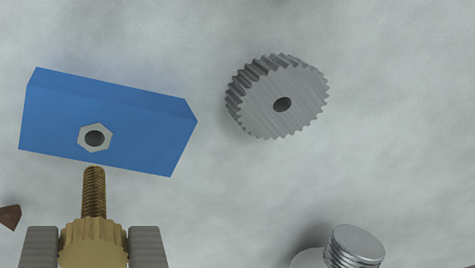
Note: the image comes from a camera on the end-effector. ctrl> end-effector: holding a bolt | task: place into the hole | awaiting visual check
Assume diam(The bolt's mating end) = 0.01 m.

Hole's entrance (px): (94, 138)
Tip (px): (94, 172)
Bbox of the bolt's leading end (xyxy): [83, 164, 104, 179]
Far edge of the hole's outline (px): (94, 146)
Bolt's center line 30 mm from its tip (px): (93, 236)
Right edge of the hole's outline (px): (104, 138)
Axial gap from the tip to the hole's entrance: 23.6 mm
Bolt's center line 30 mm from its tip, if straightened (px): (93, 234)
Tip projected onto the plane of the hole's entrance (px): (94, 139)
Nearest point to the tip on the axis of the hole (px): (94, 171)
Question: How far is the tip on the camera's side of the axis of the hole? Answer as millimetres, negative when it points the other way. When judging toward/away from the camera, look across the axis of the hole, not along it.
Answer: -0.7
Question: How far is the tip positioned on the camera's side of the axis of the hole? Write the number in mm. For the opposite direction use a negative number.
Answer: -0.7
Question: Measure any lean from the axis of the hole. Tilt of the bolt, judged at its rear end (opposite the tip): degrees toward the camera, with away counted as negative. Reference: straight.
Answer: -2.1°
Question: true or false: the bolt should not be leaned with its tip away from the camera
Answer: false
